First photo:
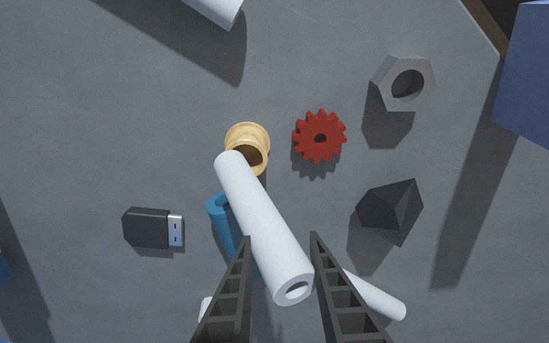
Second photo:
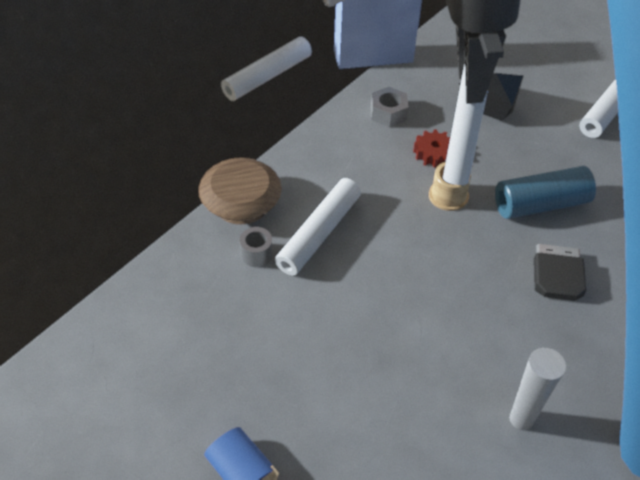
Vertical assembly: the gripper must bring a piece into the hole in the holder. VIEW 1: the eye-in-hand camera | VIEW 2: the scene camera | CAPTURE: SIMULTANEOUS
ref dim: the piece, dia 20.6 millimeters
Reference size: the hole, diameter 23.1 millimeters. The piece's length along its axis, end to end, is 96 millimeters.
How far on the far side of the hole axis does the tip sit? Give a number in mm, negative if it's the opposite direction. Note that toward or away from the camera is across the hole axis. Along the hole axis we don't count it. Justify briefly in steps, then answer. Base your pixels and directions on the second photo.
The second photo: tip at (456, 179), hole at (453, 174)
The first photo: tip at (229, 164), hole at (245, 160)
Let g be the gap along the axis, d the offset away from the second photo's camera, and s the offset to the right in the second photo
s ≈ 3.0 mm
In the second photo it looks -3.7 mm out along the axis: 0.71 g + 0.71 d = -3.7
In the first photo it looks -9.9 mm across the axis (right is positive): 0.99 d - 0.11 s = -9.9
Solving: g = 4.5 mm, d = -9.7 mm
So: -9.7

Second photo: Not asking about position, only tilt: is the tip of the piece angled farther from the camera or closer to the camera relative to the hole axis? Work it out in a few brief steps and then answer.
Tip at (456, 179)
50 mm back along its center line: (467, 120)
If it were straight, that would be at (466, 133)
The difference has a component of 16.5 px farther from the camera
At about 0.88 px/mm, that's 16.5 / 0.88 = 18.8 mm
Its tail end leans asin(18.8 / 50) = 22° that way, so its tip points closer to the camera
So: Closer

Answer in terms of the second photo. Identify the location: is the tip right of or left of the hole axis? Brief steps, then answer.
Tip at (456, 179), hole at (453, 174)
Gap along the axis ≈ 4.5 mm
Pushed straight in, it lands at (455, 183)
Its miss has a component of 3.8 px right
Scale that way ≈ 1.24 px/mm
Offset = 3.8 / 1.24 = 3.1 mm
So: Right
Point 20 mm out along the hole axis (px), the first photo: (243, 175)
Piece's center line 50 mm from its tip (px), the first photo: (256, 214)
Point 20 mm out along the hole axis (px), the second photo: (457, 156)
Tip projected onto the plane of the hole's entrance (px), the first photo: (230, 160)

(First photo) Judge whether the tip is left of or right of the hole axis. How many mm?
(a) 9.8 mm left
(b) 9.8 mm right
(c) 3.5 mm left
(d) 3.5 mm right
a

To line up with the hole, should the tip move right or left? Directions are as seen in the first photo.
Right
